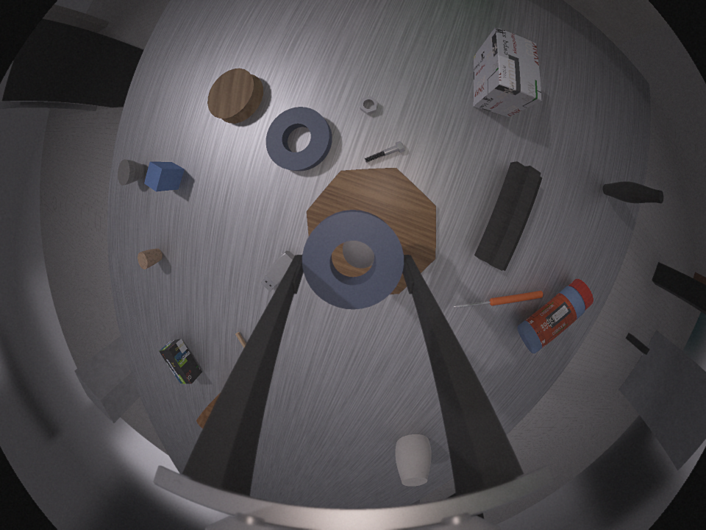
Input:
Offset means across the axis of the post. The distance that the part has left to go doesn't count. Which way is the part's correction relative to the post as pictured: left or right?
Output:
Right

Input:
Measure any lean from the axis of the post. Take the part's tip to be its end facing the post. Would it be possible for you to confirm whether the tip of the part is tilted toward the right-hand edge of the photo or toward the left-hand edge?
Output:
It is tilted toward the left-hand edge.
